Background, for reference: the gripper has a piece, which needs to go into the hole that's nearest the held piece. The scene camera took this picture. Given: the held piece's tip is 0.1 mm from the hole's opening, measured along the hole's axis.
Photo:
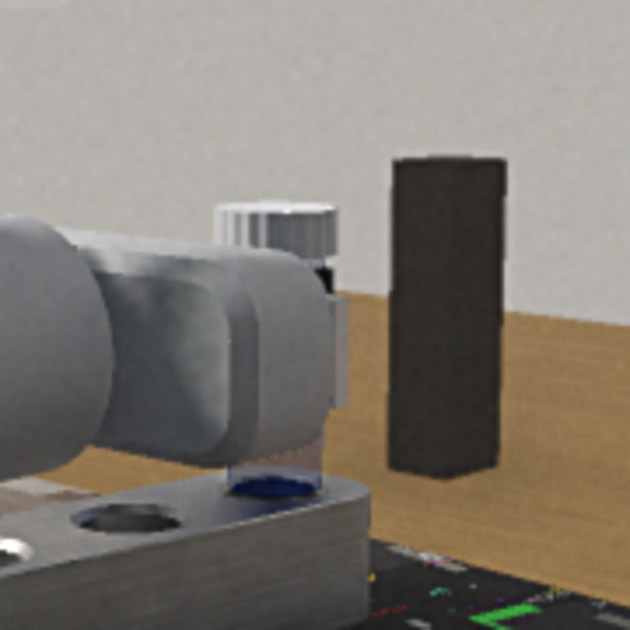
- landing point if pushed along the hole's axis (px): (274, 488)
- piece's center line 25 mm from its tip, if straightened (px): (275, 392)
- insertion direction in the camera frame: [-0.01, 0.99, 0.17]
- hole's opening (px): (272, 487)
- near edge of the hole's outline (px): (272, 499)
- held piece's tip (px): (274, 488)
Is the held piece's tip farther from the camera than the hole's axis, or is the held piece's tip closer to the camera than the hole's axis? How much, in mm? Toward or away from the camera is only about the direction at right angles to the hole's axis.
Hard to tell from this view: somewhere between 5.0 mm closer and 12.0 mm farther. I'd look again from closer, or from another side.
